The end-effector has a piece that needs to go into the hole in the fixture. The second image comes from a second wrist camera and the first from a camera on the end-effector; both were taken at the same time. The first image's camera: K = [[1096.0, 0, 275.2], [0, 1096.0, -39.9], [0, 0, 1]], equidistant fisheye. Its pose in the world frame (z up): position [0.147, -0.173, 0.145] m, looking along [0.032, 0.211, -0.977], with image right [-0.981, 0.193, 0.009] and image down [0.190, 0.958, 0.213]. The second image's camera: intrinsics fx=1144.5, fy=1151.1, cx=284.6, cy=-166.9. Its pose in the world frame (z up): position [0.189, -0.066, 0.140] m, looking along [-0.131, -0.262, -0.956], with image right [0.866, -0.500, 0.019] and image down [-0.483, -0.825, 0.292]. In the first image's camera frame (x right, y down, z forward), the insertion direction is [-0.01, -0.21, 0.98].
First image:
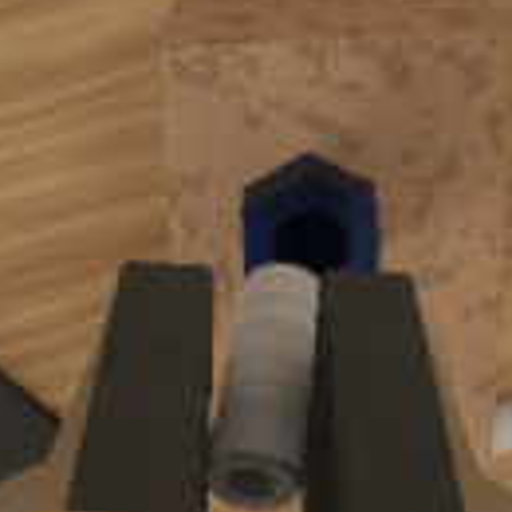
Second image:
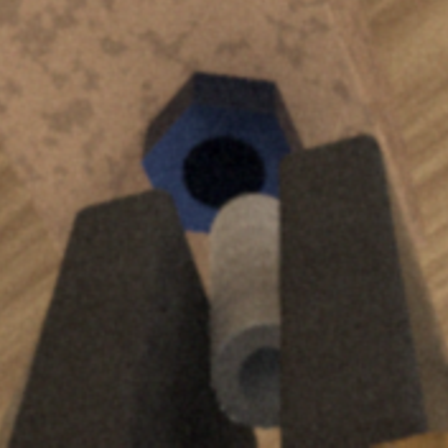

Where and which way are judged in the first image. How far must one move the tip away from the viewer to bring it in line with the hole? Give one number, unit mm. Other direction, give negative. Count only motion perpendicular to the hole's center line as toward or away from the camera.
+1

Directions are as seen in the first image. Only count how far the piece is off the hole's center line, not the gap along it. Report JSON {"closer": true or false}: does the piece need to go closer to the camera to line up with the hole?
{"closer": false}

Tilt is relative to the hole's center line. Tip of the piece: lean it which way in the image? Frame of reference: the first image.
Left

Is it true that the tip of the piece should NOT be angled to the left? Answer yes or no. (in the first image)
no

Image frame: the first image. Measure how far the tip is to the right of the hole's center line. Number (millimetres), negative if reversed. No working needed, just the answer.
-3

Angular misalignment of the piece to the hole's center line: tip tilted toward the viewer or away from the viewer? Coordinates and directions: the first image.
Toward

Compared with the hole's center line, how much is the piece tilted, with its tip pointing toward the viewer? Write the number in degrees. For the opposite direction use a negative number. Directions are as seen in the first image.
+12
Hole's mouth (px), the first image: (311, 246)
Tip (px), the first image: (283, 294)
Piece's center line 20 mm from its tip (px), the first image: (256, 452)
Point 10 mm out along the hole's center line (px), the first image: (315, 293)
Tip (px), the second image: (254, 237)
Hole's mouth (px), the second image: (223, 173)
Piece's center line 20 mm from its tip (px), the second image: (265, 350)
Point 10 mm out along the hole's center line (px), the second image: (220, 236)
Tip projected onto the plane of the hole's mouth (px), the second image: (254, 167)
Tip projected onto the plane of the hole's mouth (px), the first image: (281, 243)

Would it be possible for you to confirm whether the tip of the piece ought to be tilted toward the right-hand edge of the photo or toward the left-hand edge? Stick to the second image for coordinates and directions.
It ought to be tilted toward the right-hand edge.

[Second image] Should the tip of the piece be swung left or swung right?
It should be swung right.
